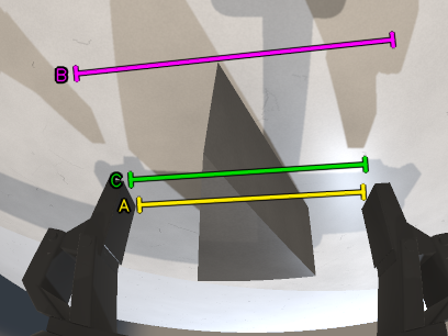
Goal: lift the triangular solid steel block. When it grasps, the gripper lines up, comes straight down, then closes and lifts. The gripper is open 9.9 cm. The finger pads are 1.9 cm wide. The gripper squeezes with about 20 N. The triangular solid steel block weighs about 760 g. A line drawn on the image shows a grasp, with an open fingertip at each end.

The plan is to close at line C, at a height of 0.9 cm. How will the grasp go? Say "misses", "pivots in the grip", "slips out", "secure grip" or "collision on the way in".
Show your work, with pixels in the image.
Open fingertips: (130, 179) and (365, 164)
Way in: clear.
The fingers overlap it by 3.0 cm from their tips.
Width at the pads: 3.4 cm
Once gripped, the pads press on it about 15° from head-on.
Weight: about 760 g
Center of mass: (246, 214), 1.3 cm horizontally from the middle of where it's gripped
The pads can hold that.
Answer: secure grip
